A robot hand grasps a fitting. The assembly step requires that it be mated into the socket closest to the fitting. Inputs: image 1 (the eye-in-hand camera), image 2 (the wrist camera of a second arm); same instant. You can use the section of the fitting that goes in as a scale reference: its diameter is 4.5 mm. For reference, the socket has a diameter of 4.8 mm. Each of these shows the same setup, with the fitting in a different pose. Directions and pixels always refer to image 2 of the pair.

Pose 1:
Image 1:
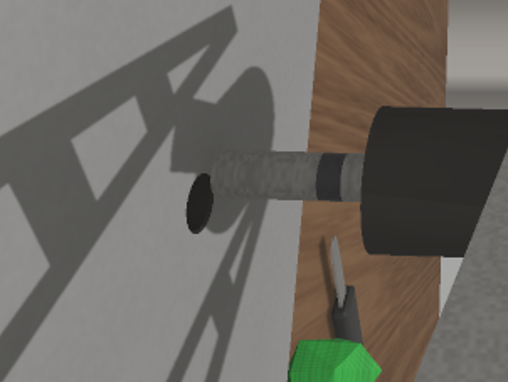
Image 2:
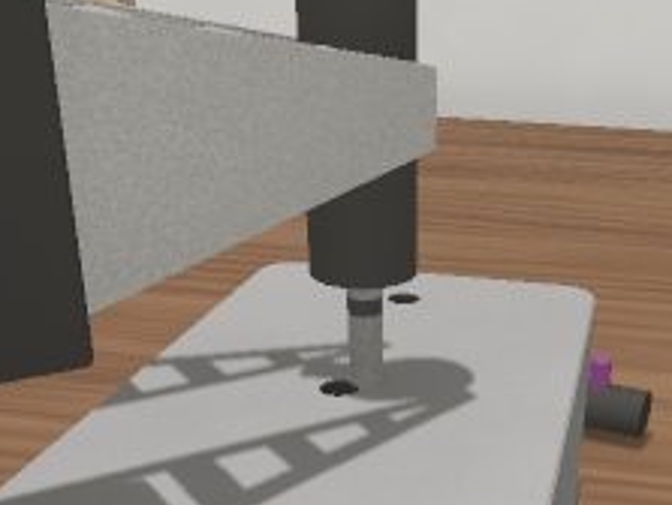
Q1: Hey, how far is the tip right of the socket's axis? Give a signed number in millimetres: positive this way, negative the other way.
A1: 3.7
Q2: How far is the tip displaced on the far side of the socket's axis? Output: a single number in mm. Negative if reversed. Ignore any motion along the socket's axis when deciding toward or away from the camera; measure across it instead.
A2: 1.7

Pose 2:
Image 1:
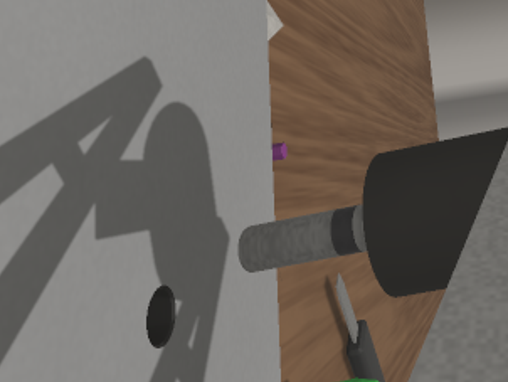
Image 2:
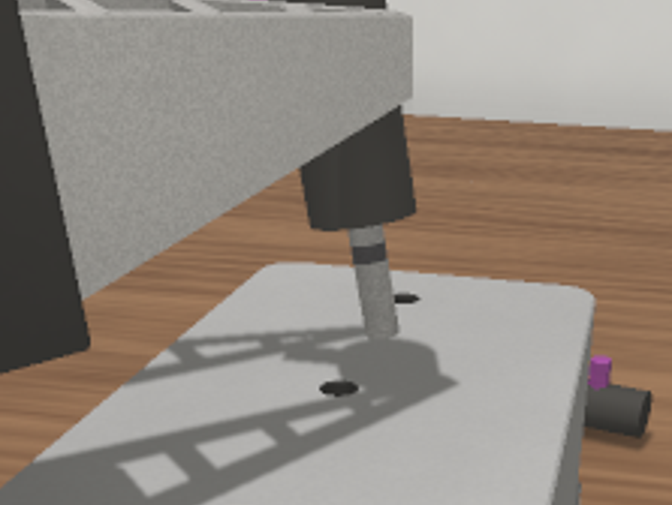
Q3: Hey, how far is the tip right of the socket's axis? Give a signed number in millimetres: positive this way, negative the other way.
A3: 5.9
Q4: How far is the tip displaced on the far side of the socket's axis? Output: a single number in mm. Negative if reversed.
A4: 3.0
